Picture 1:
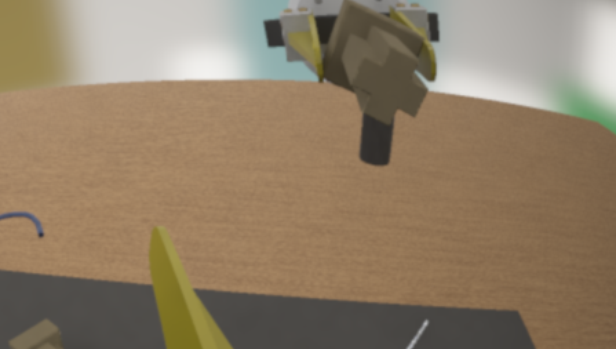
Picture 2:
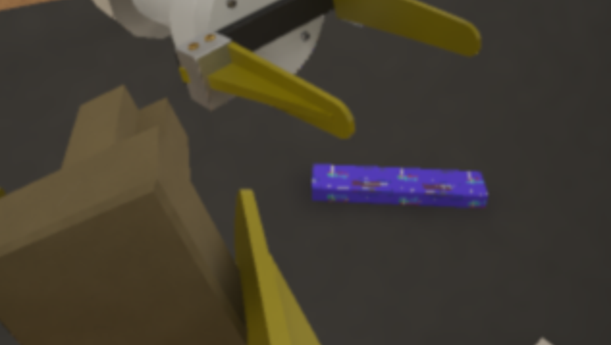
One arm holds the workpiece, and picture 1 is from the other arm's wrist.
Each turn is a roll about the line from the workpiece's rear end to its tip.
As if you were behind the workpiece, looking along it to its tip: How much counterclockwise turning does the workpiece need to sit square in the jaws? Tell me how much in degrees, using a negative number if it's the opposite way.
-27
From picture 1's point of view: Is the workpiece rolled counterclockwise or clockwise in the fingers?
Clockwise
